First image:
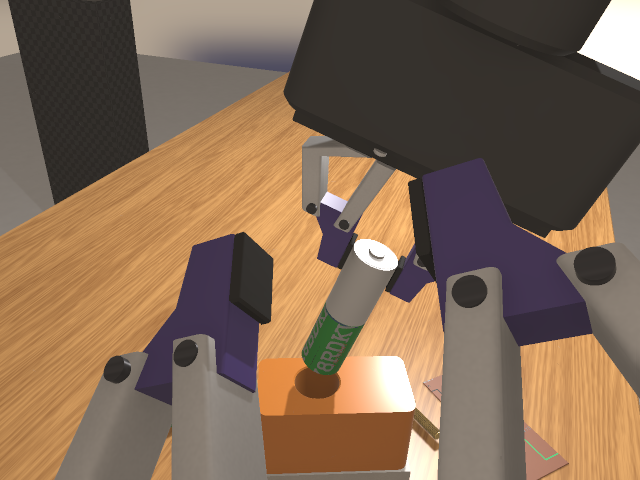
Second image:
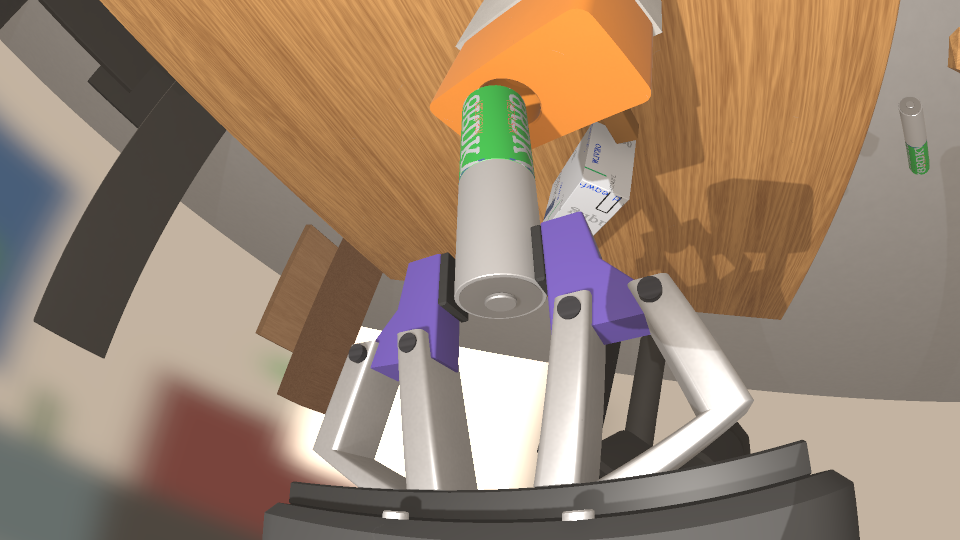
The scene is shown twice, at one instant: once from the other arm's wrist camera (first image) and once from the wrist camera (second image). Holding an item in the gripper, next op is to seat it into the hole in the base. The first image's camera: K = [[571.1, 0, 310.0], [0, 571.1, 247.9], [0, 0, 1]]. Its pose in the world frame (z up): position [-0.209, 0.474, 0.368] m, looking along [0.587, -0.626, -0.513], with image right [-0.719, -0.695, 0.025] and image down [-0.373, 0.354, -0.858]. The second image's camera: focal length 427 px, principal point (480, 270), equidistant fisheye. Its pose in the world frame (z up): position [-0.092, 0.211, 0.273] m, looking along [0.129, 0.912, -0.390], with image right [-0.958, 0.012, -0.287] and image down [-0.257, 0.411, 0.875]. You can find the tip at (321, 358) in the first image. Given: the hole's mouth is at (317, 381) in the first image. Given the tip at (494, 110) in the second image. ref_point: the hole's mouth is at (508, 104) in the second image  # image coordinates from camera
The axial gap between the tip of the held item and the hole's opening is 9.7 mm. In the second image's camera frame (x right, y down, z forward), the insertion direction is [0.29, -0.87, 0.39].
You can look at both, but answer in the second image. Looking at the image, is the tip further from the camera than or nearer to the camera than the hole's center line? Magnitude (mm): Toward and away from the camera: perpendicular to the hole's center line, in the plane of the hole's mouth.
4.5 mm nearer
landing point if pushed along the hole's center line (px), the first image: (320, 373)
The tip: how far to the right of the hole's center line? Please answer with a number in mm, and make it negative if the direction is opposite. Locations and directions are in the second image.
-3.8
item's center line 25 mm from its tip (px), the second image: (496, 161)
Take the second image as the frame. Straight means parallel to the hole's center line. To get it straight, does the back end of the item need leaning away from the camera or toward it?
Away from the camera
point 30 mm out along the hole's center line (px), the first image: (319, 334)
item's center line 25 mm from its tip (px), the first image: (338, 324)
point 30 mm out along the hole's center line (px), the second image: (484, 167)
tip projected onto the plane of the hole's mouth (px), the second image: (501, 92)
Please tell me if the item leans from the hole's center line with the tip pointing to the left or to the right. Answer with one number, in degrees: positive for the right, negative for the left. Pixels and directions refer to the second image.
-14
